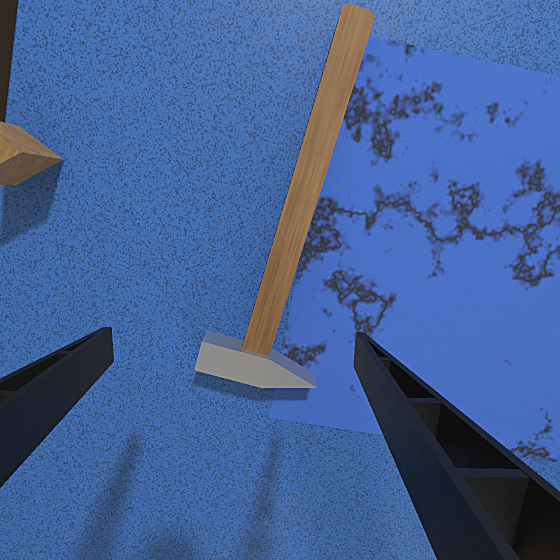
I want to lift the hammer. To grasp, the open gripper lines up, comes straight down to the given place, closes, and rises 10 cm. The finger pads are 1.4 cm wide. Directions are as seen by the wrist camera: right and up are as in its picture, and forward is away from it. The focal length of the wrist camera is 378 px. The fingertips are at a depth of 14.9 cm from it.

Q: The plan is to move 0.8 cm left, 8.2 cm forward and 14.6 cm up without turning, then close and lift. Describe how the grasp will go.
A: A finger hits the hammer on the way in.

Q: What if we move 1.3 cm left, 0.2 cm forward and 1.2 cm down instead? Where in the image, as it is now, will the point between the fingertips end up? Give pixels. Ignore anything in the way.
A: [202, 376]

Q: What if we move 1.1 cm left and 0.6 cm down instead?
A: [207, 363]
